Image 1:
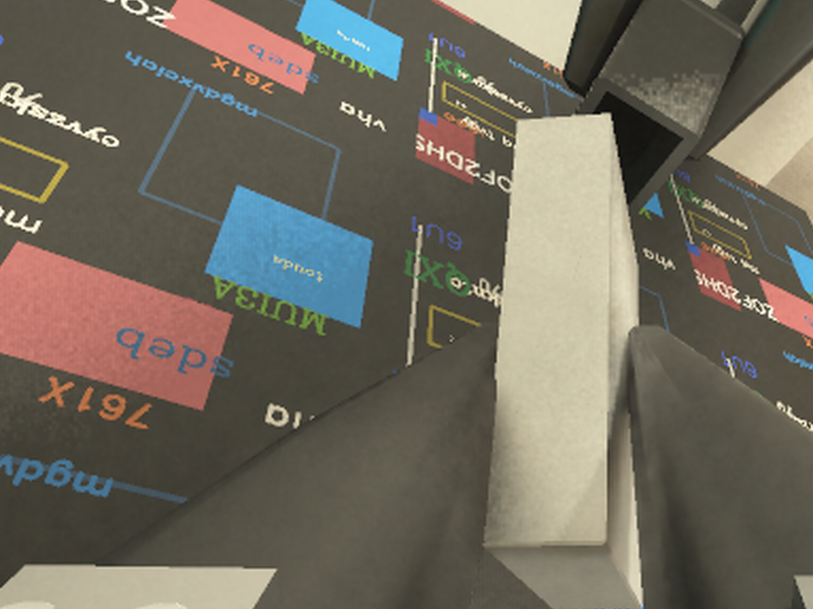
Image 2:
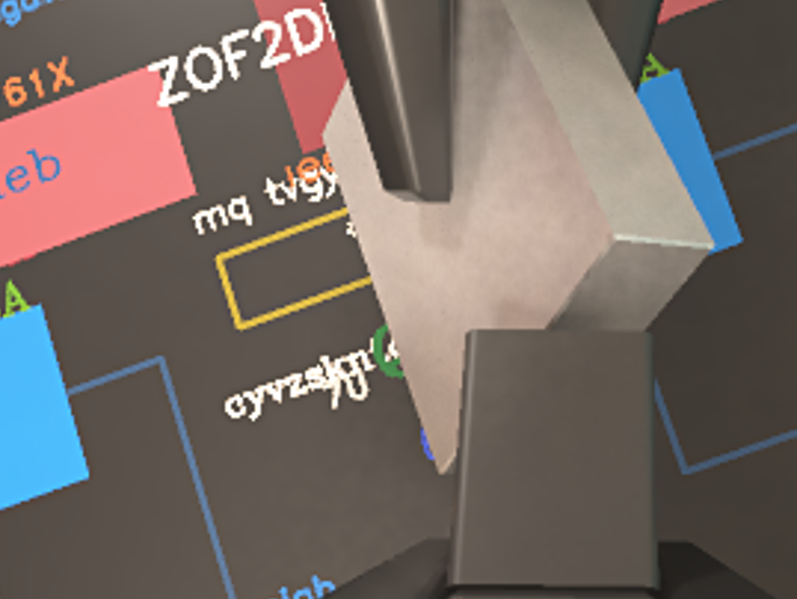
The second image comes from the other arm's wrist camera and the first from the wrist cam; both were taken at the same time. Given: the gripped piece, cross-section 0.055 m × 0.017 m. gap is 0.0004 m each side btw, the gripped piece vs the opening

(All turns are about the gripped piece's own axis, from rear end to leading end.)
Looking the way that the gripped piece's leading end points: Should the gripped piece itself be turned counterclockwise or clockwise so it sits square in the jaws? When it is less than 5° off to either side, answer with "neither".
clockwise
